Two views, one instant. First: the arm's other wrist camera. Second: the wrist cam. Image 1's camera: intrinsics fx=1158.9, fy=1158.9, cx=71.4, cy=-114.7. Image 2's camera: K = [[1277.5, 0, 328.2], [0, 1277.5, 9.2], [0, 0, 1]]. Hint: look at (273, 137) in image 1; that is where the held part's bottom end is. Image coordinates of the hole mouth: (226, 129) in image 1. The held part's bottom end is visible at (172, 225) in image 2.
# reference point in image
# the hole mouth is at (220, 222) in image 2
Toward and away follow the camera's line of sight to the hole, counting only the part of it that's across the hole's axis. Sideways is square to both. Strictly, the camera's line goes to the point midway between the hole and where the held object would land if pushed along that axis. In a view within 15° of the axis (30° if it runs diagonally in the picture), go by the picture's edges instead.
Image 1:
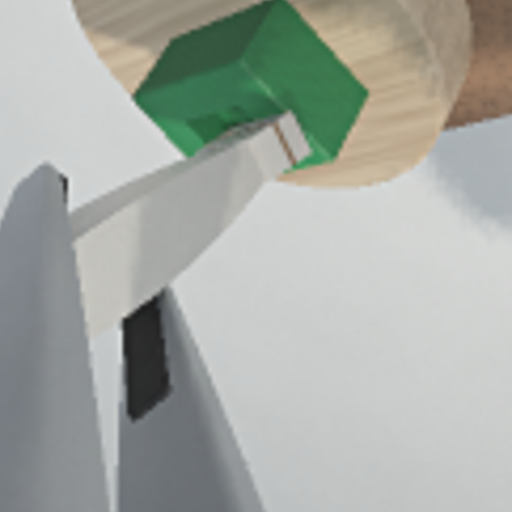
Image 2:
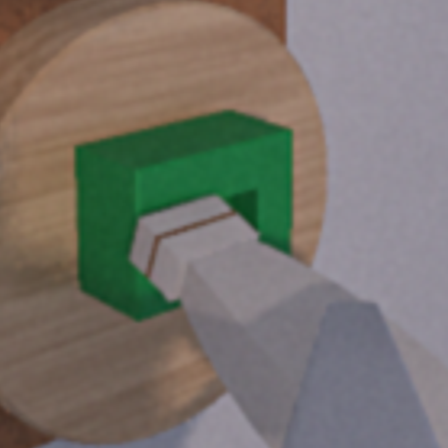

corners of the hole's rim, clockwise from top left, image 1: (184, 122), (239, 105), (269, 138), (213, 153)
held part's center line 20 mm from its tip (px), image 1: (170, 208)
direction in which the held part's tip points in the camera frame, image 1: [0.73, -0.30, 0.61]
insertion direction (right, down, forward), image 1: [0.52, -0.59, 0.62]
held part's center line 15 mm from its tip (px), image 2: (251, 302)
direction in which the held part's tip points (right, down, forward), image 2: [-0.66, -0.48, 0.57]
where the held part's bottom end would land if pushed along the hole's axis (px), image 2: (165, 221)
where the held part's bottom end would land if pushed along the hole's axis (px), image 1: (278, 130)
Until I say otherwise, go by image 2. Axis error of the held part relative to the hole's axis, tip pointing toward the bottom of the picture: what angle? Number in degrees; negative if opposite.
-17
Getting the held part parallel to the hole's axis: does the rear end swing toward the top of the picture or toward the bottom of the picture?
up
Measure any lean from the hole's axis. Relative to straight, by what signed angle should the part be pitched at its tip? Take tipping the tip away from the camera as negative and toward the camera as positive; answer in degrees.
-12°
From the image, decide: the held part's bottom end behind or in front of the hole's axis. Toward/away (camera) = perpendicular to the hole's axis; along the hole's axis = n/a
in front
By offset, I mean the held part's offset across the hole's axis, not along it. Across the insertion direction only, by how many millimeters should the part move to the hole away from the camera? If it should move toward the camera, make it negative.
+8 mm
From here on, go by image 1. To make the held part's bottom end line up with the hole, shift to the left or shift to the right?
left
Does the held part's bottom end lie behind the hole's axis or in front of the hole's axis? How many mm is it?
7 mm in front
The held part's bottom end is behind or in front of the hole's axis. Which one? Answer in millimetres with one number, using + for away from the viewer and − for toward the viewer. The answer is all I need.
-7
